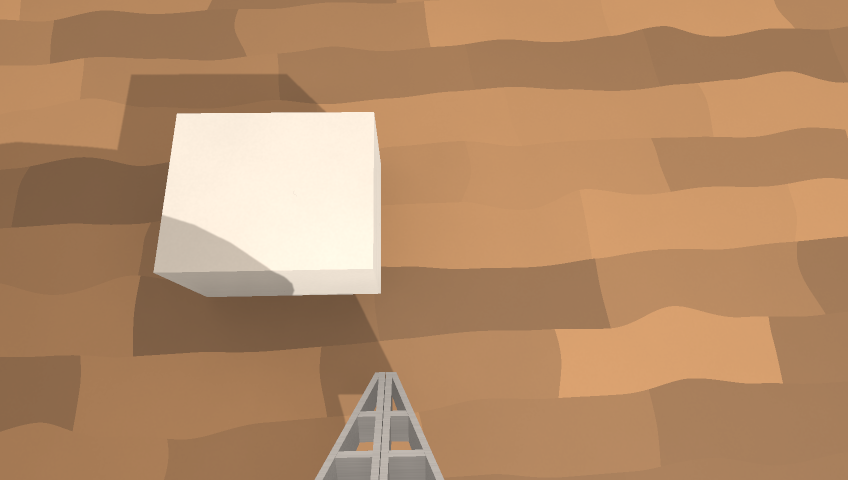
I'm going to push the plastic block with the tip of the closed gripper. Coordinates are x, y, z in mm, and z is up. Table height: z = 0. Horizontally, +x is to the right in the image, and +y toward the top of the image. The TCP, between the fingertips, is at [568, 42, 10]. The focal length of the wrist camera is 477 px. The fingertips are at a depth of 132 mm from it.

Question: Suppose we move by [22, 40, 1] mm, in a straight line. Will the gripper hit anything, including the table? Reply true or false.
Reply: false

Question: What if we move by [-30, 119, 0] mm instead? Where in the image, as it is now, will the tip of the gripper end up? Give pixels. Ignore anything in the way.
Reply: [309, 26]

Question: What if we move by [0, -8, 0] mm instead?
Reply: [385, 411]

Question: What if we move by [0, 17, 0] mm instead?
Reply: [387, 318]

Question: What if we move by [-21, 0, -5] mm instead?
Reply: [313, 382]
